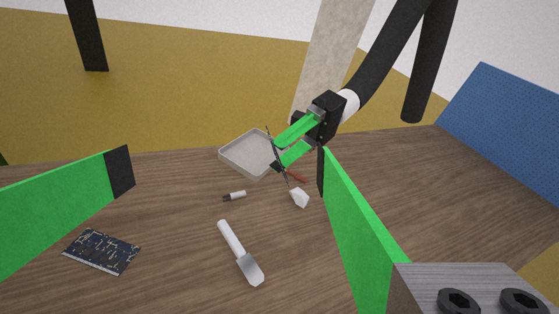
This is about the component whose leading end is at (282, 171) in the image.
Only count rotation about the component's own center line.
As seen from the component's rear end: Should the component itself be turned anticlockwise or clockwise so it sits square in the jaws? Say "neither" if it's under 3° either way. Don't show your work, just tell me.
anticlockwise
